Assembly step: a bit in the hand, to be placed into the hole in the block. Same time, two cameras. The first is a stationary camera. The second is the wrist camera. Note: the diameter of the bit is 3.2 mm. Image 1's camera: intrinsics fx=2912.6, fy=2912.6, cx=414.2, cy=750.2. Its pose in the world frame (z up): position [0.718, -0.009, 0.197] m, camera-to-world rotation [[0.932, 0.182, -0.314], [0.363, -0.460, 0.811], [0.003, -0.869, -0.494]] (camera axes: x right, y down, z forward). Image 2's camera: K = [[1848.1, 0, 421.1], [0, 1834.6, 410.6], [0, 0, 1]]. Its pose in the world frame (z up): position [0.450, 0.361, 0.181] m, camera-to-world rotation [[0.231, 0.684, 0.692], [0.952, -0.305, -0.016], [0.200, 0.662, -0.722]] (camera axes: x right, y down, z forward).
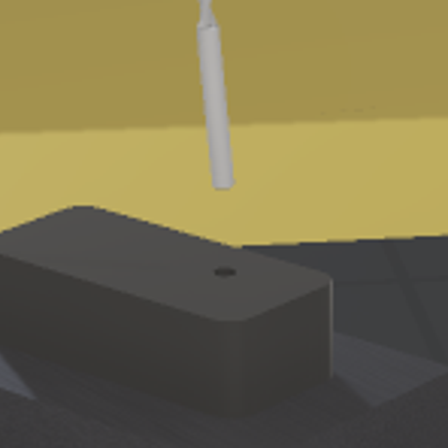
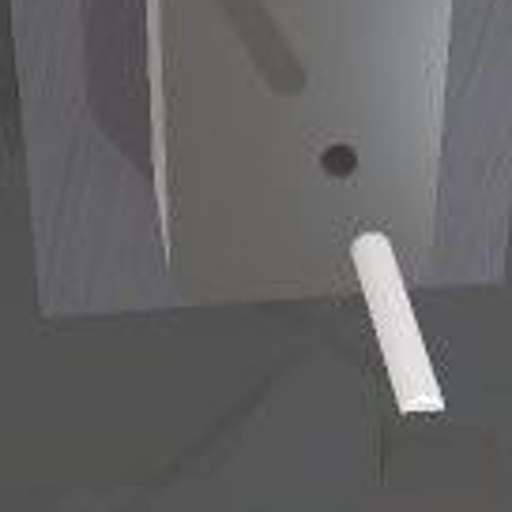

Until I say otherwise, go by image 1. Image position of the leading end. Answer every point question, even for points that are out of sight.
(223, 187)
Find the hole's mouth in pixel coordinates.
(224, 272)
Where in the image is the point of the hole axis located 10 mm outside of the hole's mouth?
(222, 206)
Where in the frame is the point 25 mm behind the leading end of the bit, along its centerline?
(206, 13)
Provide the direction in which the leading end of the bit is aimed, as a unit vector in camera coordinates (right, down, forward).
[0.07, 0.89, 0.46]
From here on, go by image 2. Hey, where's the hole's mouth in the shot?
(339, 161)
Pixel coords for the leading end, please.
(370, 246)
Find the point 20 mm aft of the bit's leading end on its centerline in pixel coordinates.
(416, 388)
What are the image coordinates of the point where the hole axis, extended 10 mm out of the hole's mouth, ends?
(359, 228)
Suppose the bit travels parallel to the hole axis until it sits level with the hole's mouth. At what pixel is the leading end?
(344, 160)
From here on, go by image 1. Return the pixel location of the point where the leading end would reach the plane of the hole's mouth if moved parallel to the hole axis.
(226, 271)
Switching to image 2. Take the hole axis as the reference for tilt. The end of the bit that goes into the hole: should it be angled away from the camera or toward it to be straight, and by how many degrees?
Toward the camera, 5°
